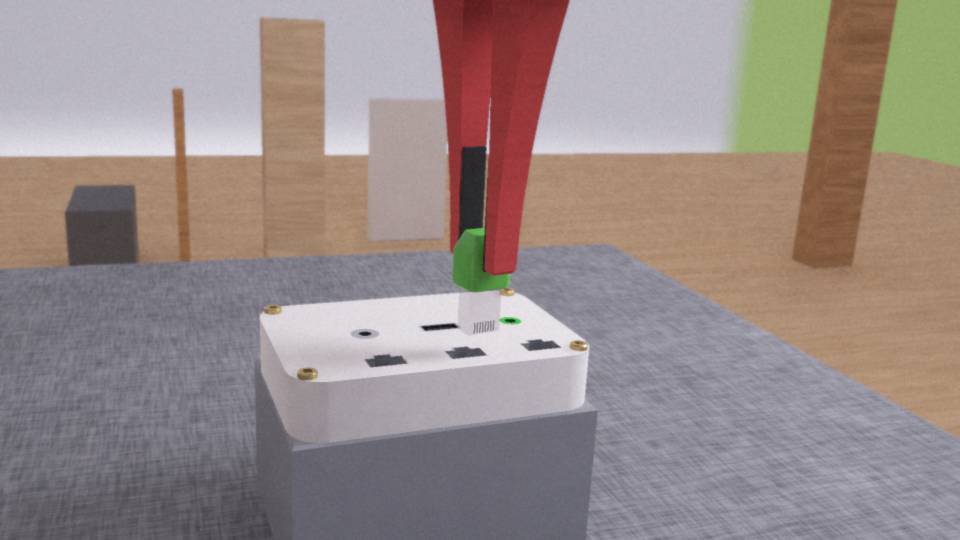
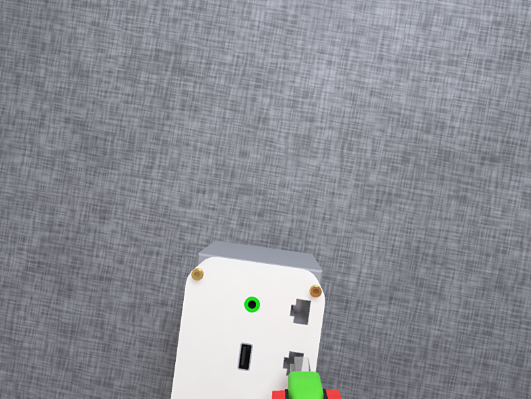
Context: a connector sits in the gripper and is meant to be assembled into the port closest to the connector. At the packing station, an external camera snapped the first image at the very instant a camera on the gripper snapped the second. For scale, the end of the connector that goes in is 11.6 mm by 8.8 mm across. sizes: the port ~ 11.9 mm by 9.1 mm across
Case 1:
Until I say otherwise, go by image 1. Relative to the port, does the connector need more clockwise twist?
Yes.
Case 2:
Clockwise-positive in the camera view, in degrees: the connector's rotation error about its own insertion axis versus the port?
-9°
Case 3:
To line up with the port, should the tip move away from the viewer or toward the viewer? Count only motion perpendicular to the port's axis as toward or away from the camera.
away
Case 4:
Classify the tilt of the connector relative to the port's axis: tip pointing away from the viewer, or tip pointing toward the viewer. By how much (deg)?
1° toward
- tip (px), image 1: (478, 330)
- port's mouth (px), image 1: (466, 353)
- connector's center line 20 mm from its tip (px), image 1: (481, 269)
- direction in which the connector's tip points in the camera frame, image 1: [-0.05, 0.96, 0.27]
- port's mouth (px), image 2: (295, 364)
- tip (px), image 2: (301, 368)
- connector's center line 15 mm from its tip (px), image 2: (304, 388)
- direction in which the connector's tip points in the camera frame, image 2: [0.05, -0.01, 1.00]
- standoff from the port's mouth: 8.5 mm
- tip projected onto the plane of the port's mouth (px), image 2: (300, 359)
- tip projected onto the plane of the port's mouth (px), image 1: (477, 355)
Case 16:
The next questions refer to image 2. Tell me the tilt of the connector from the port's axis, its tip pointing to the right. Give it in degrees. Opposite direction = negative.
1
